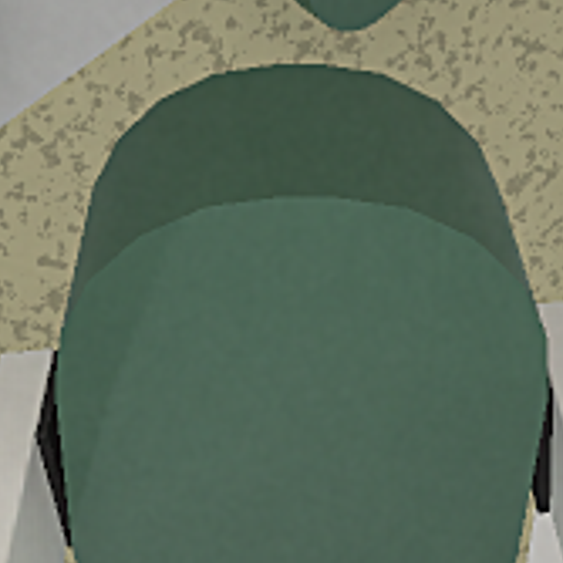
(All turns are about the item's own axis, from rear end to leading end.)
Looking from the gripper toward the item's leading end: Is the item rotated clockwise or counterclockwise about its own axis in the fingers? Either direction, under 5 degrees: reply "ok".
Clockwise
